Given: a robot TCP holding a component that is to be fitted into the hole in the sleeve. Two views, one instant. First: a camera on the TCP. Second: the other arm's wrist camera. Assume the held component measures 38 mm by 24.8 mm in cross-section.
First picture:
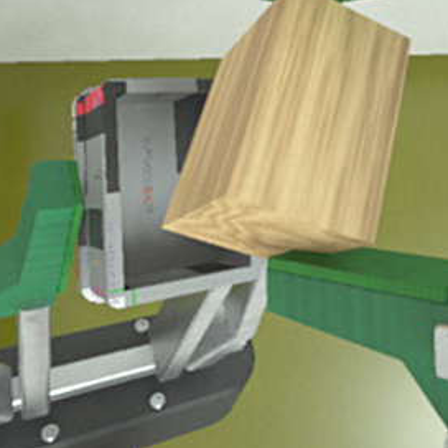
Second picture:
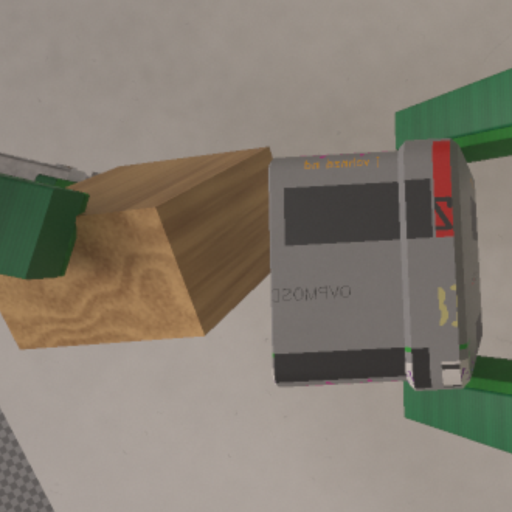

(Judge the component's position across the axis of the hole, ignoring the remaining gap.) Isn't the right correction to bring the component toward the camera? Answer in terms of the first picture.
Yes
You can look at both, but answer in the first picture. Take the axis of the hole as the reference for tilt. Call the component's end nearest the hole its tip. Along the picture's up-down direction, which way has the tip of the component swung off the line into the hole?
Downward
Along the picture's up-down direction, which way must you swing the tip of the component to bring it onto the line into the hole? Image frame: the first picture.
Upward
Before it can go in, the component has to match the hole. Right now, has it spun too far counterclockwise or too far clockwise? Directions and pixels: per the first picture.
clockwise
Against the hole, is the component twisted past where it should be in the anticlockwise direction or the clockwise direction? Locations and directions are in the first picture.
clockwise
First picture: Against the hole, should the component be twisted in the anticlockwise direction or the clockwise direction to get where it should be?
anticlockwise
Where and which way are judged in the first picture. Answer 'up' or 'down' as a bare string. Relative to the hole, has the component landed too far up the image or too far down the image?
up
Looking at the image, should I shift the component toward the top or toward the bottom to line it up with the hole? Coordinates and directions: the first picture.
Shift it toward the bottom of the image.
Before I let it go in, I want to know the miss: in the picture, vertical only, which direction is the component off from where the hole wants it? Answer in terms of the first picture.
Up
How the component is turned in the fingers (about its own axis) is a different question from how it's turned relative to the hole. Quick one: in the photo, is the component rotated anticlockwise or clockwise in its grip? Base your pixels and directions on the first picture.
It's rotated clockwise in its grip.
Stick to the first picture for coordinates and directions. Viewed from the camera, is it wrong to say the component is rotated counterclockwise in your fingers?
Yes
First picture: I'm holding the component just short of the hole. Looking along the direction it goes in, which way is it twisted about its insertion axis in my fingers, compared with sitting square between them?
Clockwise
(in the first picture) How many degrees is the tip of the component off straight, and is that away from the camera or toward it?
2°, away from the camera
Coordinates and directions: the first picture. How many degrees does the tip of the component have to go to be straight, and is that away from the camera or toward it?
2°, toward the camera
